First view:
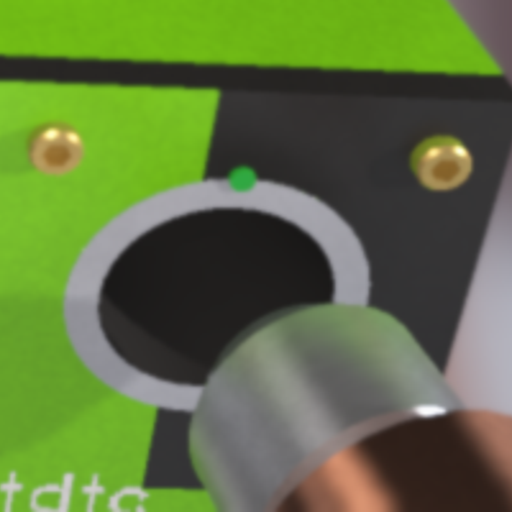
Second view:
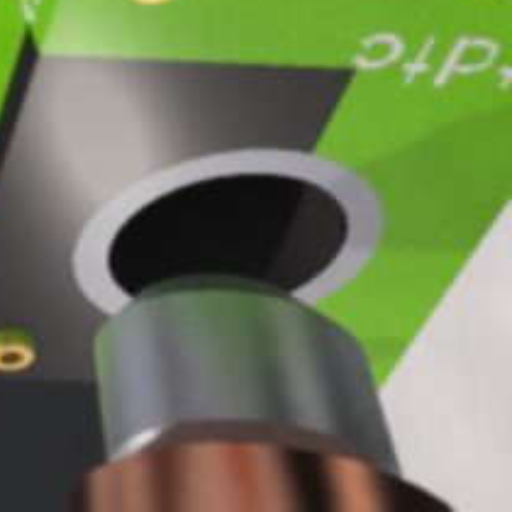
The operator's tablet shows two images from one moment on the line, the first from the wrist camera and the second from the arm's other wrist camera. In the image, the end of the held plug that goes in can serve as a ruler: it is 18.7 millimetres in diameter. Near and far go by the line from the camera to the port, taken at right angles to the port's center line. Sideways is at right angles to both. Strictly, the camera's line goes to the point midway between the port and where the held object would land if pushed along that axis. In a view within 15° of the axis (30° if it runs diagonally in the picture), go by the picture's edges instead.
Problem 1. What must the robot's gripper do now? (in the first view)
Swing the held plug's tail end 11 degrees to the left, pivoting on its leading end. Move the held plug 3.0 mm to the left and 1.5 mm toward the viewer. Then guide it straight in.
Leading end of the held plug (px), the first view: (285, 375)
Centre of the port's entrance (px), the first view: (215, 299)
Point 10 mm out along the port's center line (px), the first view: (258, 419)
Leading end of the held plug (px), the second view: (219, 322)
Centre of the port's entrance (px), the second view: (225, 246)
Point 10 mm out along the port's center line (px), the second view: (284, 374)
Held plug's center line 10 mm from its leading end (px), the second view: (250, 469)
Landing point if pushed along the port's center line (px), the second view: (186, 243)
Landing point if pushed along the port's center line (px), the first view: (256, 302)
